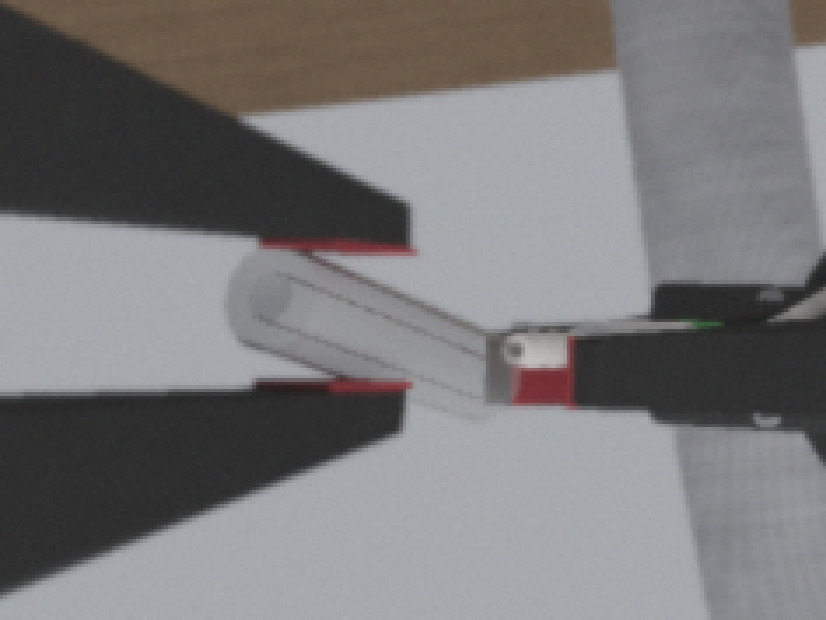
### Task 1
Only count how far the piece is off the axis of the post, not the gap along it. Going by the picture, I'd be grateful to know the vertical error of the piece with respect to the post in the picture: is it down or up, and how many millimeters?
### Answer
Down, 2.9 mm
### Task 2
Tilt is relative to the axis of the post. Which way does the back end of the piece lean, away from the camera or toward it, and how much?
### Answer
Away from the camera, 2 degrees.
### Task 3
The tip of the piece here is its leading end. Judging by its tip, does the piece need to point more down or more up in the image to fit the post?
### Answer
up
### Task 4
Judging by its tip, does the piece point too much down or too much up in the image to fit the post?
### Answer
down
